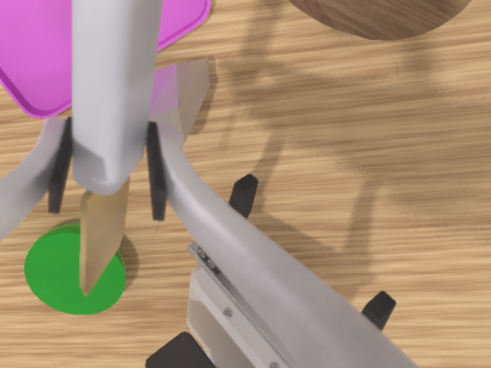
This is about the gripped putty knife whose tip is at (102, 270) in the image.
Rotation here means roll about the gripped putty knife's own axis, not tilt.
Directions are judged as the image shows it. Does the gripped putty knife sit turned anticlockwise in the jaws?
no
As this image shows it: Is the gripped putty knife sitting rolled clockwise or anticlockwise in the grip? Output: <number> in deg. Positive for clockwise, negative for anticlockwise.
28
